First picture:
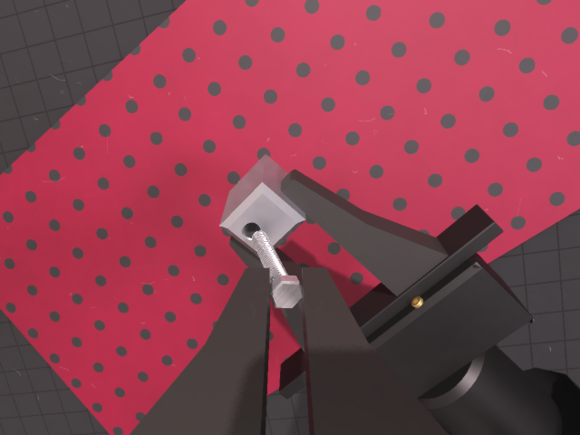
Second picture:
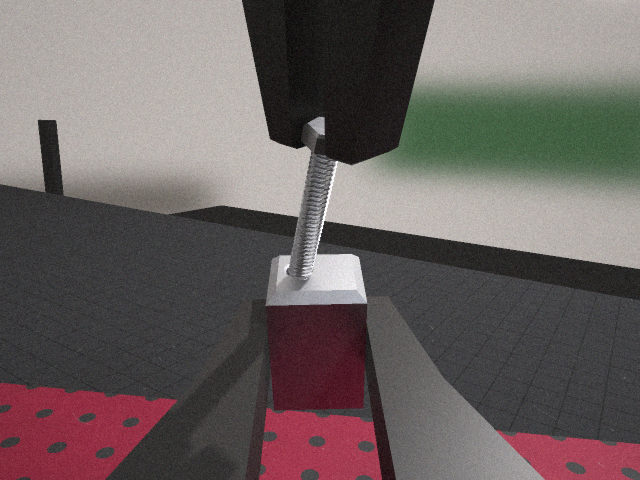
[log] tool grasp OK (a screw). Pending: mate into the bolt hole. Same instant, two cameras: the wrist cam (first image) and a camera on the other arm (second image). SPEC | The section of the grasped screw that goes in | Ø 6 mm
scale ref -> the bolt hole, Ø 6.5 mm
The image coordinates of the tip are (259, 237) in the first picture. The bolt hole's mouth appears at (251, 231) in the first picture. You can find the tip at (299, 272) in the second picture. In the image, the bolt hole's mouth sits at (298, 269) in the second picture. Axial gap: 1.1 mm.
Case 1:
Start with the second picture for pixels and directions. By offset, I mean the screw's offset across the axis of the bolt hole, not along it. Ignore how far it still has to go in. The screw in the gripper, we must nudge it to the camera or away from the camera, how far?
Away from the camera, 3.5 mm.
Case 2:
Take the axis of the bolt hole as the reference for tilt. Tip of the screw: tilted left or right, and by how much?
Left by 10.7°
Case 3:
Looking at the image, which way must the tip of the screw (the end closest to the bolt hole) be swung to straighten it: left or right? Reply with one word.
right
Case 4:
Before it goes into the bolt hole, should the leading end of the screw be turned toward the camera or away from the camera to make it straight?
toward
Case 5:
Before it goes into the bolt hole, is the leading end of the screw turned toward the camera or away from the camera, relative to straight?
away
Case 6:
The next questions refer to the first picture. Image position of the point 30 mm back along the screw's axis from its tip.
(279, 279)
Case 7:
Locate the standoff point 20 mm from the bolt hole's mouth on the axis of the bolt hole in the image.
(247, 259)
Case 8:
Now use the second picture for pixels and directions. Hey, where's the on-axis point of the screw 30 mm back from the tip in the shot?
(322, 167)
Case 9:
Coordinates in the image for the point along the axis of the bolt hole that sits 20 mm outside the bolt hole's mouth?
(295, 196)
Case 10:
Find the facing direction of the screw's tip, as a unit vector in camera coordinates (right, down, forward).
[-0.18, 0.78, 0.60]
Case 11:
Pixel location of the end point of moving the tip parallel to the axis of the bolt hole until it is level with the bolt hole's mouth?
(300, 276)
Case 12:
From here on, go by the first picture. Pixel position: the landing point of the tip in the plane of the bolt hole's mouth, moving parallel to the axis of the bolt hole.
(259, 236)
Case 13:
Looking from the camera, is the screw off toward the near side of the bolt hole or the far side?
Far side
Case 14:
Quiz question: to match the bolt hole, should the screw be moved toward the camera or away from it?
Toward it
